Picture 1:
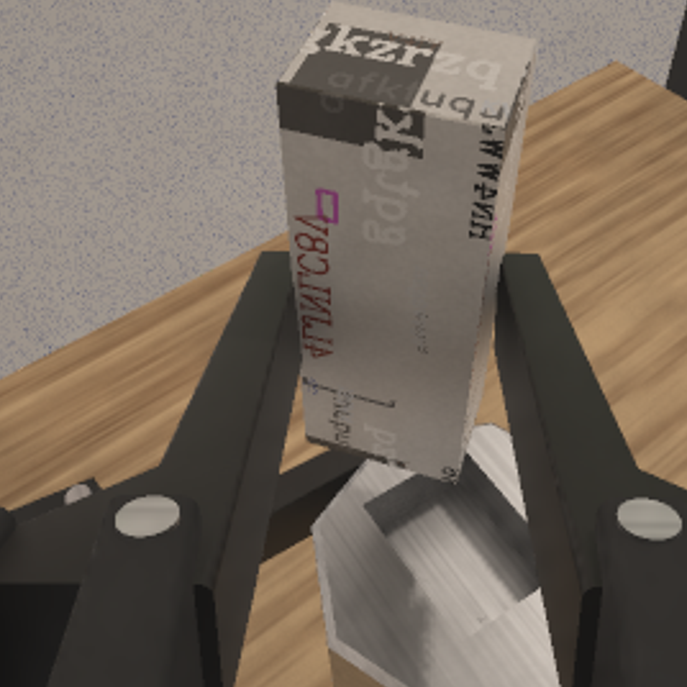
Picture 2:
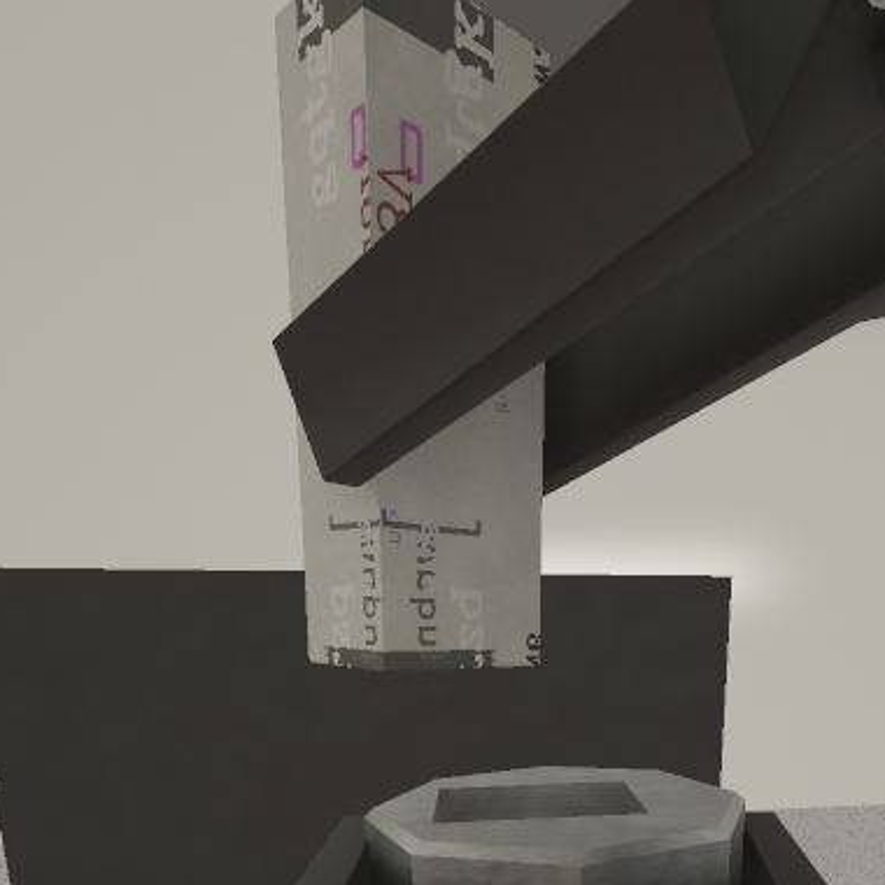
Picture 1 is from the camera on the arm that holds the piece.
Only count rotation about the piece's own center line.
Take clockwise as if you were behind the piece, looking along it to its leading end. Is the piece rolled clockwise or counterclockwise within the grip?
clockwise
